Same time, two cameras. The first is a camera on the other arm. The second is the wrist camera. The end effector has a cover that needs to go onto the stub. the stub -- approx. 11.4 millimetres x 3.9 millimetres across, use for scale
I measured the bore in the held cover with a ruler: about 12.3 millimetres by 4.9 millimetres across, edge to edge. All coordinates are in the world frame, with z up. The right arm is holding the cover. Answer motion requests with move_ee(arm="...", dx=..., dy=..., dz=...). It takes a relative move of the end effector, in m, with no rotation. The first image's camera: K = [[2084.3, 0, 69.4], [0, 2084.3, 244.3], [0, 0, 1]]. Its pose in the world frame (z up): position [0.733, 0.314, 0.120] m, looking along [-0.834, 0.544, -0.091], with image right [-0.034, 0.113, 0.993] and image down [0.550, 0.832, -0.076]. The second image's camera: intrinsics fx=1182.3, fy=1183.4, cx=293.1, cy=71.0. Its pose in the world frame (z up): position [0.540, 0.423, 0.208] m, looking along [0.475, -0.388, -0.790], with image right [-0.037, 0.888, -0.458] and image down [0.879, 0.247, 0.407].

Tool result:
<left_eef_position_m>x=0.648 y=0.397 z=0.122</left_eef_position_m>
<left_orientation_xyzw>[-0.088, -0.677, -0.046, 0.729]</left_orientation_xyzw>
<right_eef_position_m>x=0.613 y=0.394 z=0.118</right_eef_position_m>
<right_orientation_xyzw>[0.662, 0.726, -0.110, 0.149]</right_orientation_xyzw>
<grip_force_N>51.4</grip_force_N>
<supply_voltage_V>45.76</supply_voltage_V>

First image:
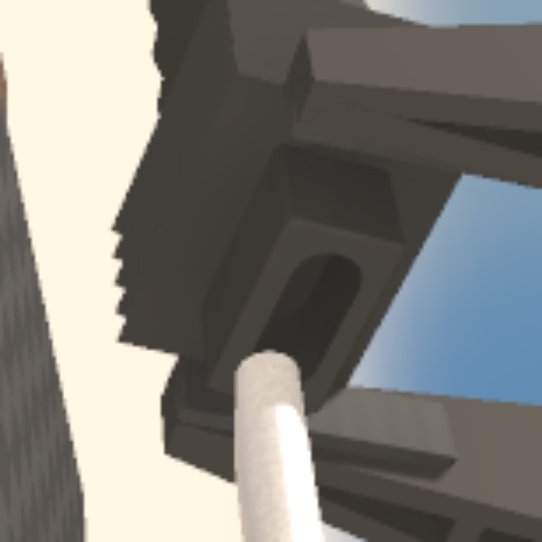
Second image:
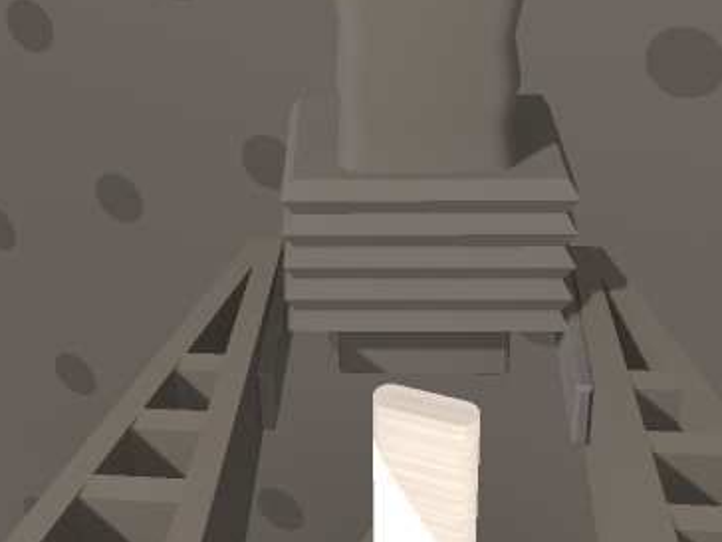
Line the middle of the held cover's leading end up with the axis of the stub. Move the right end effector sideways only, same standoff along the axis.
move_ee(arm="right", dx=0.000, dy=-0.001, dz=-0.003)
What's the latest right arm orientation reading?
[0.662, 0.726, -0.110, 0.149]
